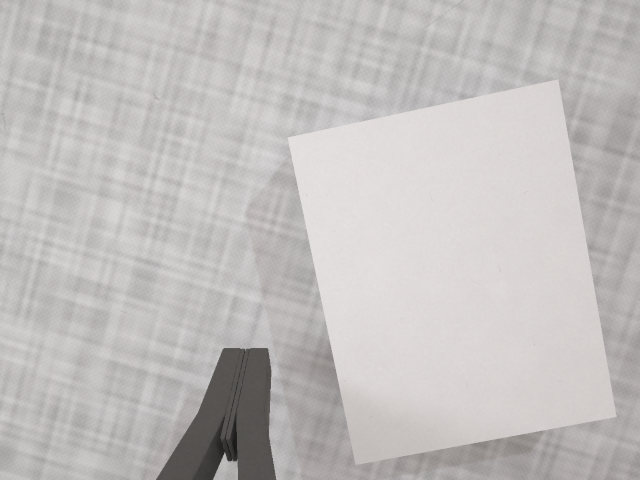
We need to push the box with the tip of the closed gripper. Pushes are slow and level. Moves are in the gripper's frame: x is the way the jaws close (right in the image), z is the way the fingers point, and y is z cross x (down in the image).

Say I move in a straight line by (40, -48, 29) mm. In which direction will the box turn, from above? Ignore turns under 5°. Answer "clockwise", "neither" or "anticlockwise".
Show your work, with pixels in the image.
The push goes from (247, 360) to (362, 198).
In the image, it goes mostly up.
The center of mass is at (443, 274). Projected to the push's height, it's at (449, 276).
The push's line passes left of the center of mass.
Pushing up, left of the center of mass, turns it clockwise.
Answer: clockwise

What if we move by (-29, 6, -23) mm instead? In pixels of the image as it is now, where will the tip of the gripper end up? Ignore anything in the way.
(143, 433)
